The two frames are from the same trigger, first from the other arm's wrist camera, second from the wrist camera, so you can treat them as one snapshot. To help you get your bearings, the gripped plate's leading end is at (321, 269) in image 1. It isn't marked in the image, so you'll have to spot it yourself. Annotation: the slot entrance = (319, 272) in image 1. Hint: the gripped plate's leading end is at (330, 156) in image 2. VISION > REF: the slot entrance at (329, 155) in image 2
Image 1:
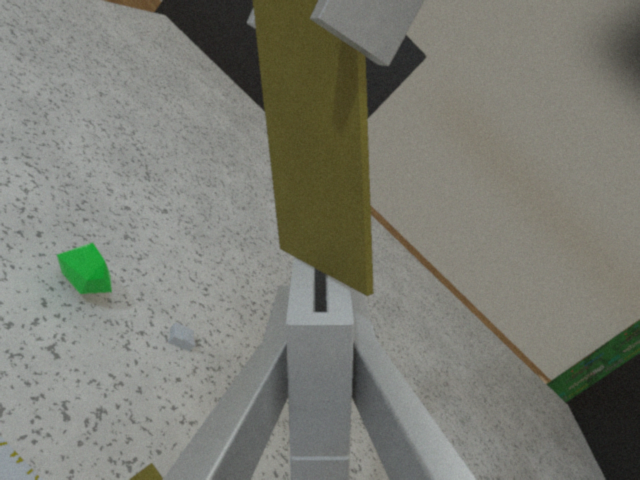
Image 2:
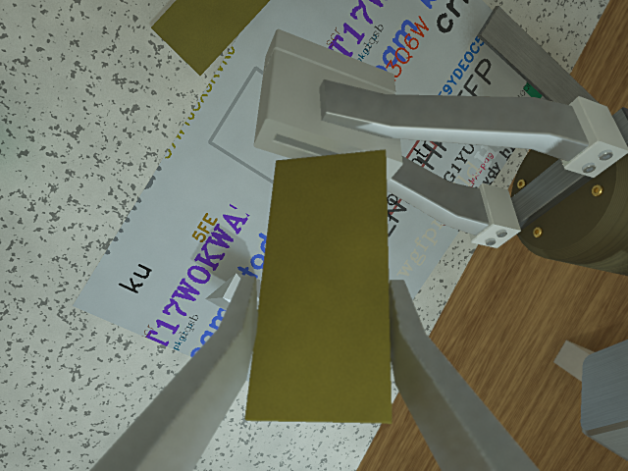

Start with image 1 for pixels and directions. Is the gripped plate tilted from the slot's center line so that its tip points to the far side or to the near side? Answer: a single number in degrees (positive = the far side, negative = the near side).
0
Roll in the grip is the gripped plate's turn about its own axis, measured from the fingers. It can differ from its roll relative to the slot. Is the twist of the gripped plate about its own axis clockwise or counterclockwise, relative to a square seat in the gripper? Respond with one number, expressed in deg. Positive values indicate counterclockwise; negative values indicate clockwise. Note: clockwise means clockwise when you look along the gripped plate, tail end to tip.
12
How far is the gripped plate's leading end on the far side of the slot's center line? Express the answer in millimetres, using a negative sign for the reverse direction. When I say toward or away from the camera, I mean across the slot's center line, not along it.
-0.1
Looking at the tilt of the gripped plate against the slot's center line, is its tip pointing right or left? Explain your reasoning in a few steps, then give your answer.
Tip at (321, 269)
50 mm back along its center line: (306, 74)
If it were straight, that would be at (321, 74)
The difference has a component of 15.2 px left
At about 4.31 px/mm, that's 15.2 / 4.31 = 3.5 mm
Its tail end leans asin(3.5 / 50) = 4° that way, so its tip points right
=> Right
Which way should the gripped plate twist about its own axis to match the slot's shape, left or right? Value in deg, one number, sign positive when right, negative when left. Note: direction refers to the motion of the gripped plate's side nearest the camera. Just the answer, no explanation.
-35
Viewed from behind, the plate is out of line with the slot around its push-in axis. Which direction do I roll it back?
Clockwise
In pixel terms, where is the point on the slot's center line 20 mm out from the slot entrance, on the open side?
(319, 201)
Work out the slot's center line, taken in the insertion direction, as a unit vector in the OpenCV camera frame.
[0.00, 0.93, 0.37]
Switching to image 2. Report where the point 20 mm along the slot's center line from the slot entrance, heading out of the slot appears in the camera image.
(328, 198)
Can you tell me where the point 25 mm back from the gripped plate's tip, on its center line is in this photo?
(327, 214)
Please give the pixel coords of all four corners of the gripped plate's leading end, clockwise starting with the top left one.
(275, 159), (385, 148), (386, 152), (277, 163)
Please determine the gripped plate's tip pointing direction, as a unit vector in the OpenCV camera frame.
[0.06, -0.86, 0.51]
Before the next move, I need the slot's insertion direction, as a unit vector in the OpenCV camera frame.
[0.03, -0.83, 0.56]
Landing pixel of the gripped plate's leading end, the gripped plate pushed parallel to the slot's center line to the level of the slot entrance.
(330, 154)
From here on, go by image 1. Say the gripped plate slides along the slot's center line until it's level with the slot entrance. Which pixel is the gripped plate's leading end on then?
(321, 272)
